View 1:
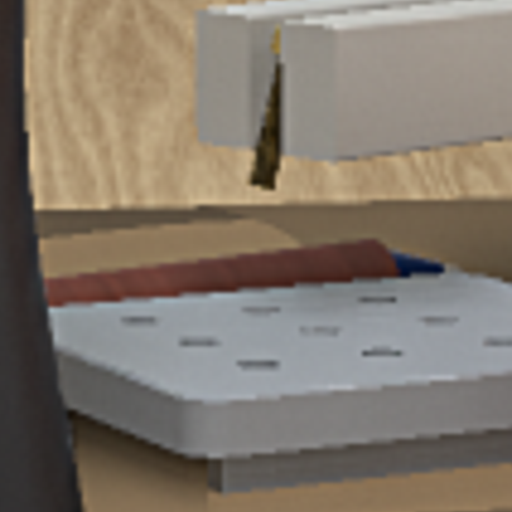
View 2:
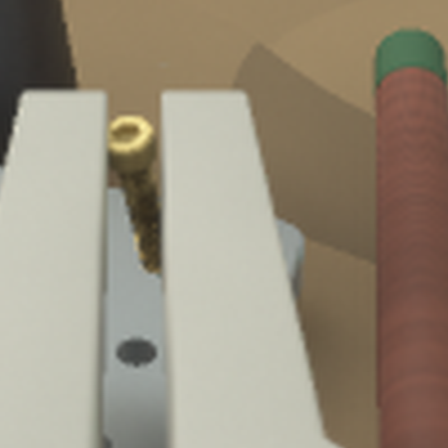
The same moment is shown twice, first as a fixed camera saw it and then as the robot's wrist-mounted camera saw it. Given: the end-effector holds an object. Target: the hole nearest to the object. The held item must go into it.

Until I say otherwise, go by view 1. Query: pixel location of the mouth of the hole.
[260, 310]
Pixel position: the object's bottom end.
[260, 186]
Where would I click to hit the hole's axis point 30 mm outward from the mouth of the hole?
[256, 10]
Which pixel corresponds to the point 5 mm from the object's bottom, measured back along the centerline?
[272, 138]
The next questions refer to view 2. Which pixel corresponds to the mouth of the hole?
[136, 352]
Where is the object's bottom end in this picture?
[157, 262]
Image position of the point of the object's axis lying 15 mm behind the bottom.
[128, 142]
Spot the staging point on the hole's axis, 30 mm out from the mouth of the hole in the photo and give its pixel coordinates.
[136, 78]
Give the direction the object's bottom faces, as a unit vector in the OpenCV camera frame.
[0.17, 0.80, 0.57]
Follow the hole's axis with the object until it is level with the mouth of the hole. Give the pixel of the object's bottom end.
[156, 367]
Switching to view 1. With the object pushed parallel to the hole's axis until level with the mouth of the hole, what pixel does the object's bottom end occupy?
[262, 305]
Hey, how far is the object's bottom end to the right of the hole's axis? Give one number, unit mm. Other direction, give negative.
0
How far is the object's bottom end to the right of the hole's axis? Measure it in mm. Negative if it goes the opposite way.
0
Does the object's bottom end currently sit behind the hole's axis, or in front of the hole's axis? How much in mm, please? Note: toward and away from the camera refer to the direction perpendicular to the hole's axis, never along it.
behind, 3 mm
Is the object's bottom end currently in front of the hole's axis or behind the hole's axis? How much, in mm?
behind, 3 mm
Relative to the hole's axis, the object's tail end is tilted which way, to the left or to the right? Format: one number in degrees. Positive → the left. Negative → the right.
-15
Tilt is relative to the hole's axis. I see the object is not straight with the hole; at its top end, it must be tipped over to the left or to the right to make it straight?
It must be tipped to the left.
